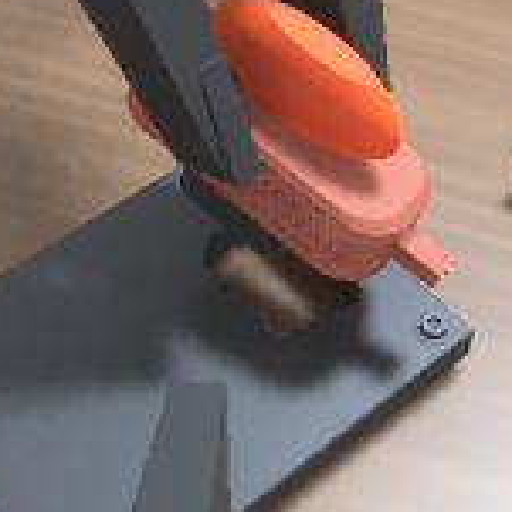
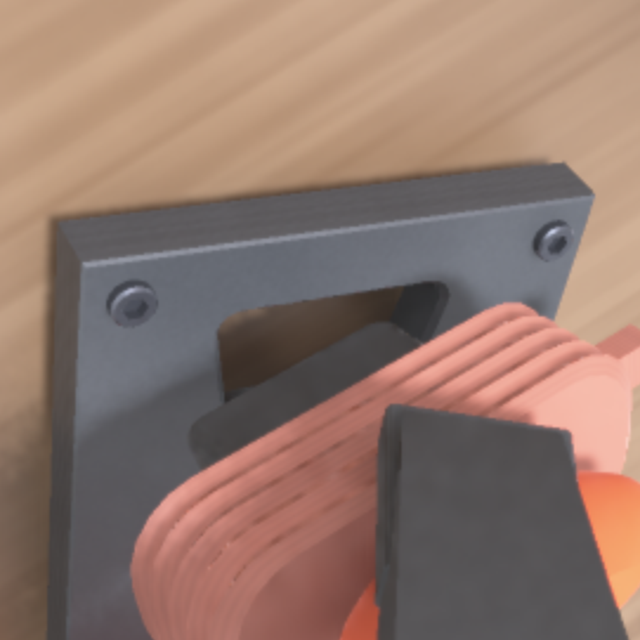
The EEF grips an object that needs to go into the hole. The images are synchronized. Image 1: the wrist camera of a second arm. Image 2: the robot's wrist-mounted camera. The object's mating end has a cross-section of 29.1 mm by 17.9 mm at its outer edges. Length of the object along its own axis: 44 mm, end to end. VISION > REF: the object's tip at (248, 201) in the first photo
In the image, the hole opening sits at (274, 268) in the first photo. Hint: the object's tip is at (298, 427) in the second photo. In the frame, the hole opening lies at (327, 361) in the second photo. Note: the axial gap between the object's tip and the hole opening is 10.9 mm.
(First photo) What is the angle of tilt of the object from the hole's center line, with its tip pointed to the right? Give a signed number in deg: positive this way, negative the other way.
-15

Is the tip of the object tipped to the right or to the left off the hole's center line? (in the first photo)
Left

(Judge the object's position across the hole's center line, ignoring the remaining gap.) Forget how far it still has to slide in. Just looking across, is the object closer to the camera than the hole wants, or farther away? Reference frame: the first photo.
farther away

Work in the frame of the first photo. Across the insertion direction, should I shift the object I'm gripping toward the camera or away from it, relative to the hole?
I should shift it toward the camera.

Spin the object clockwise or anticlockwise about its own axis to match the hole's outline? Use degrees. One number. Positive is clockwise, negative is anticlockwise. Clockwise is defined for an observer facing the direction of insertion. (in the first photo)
13

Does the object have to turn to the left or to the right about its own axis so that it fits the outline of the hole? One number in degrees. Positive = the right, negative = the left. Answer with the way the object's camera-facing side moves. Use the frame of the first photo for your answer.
-13
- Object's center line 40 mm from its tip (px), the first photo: (313, 60)
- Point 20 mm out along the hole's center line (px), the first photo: (278, 203)
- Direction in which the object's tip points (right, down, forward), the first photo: [-0.32, 0.62, 0.72]
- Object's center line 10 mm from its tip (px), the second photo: (350, 467)
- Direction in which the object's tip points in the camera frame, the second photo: [-0.65, -0.49, 0.58]
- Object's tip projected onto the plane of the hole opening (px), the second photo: (259, 368)
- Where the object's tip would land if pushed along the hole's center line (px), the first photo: (247, 235)
